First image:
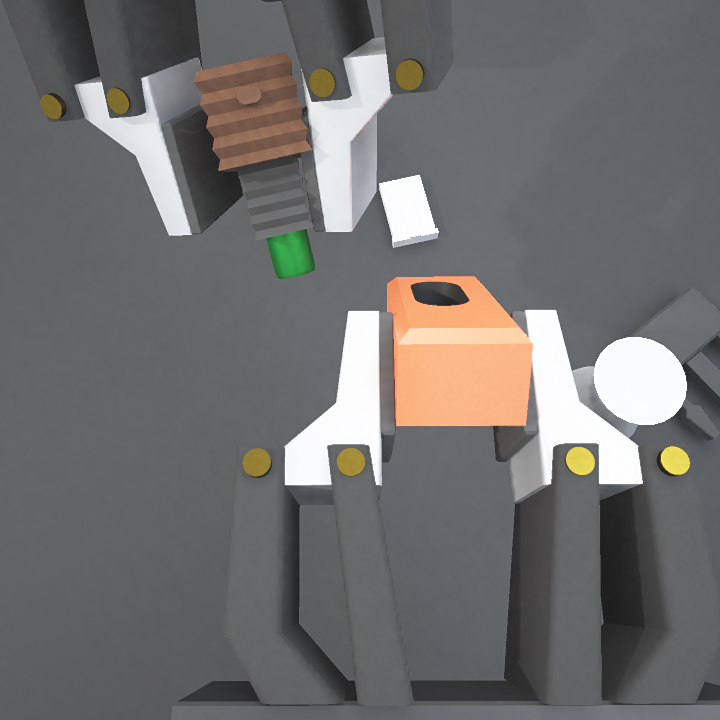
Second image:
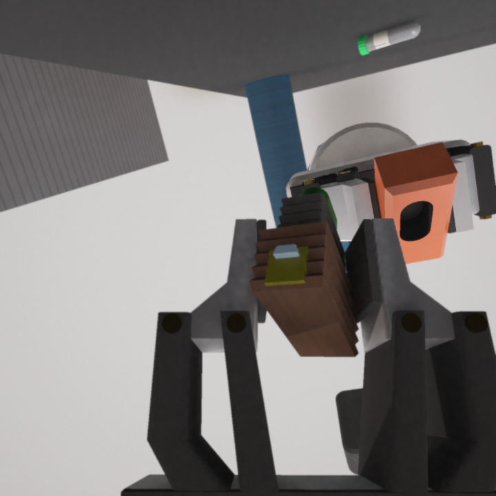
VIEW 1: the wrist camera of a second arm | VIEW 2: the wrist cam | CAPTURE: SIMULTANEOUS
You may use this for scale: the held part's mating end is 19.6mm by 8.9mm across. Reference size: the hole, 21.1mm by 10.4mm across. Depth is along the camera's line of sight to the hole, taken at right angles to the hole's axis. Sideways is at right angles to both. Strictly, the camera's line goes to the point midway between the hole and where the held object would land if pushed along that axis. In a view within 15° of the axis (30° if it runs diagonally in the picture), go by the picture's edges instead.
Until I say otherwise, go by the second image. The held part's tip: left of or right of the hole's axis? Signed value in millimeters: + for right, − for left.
-27
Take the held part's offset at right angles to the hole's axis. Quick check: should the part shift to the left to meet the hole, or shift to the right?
It should shift to the right.
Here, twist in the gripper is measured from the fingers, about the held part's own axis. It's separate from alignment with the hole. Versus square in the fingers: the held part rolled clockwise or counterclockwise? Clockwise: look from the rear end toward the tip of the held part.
counterclockwise
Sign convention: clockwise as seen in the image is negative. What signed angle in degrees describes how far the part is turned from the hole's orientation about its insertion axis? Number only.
7
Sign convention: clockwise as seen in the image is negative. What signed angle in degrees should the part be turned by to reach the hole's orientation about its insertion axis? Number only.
-7
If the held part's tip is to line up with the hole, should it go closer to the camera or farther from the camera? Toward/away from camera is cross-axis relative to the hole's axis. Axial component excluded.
farther
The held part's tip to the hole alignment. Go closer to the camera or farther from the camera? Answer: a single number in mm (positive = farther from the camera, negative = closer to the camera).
22
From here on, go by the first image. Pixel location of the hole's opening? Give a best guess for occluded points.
(438, 292)
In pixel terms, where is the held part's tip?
(296, 269)
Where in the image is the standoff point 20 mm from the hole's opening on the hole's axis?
(442, 188)
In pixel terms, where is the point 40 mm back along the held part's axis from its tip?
(248, 81)
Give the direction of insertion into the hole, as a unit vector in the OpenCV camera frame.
[0.01, 0.94, 0.33]
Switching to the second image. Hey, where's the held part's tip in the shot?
(319, 208)
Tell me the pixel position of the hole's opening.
(415, 222)
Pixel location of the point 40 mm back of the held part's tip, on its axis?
(309, 325)
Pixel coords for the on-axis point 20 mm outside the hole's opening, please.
(434, 272)
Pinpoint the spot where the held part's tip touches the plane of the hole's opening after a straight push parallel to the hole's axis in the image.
(318, 205)
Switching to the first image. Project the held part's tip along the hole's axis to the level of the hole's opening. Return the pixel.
(296, 275)
